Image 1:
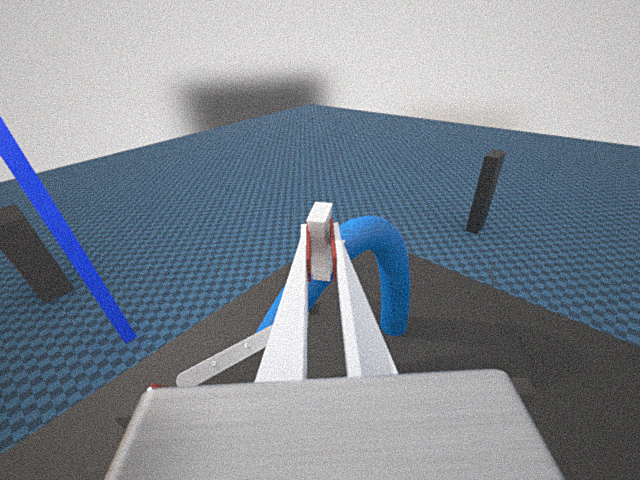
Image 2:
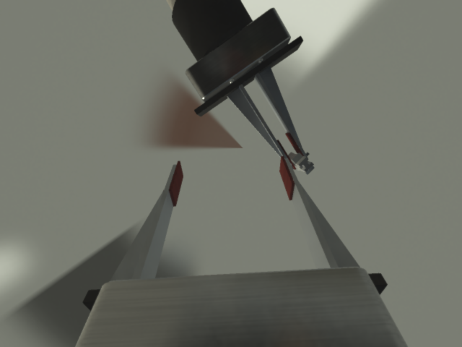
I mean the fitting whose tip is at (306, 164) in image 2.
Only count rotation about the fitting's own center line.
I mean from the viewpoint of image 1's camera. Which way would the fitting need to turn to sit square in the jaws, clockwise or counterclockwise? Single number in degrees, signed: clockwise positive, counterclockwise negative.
-13

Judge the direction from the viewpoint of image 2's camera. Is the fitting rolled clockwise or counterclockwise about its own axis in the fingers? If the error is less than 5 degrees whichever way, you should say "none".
Counterclockwise

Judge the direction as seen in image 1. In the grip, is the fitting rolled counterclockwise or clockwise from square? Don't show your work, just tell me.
Clockwise

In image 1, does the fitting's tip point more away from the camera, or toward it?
Away

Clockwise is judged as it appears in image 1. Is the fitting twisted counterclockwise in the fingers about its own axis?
No
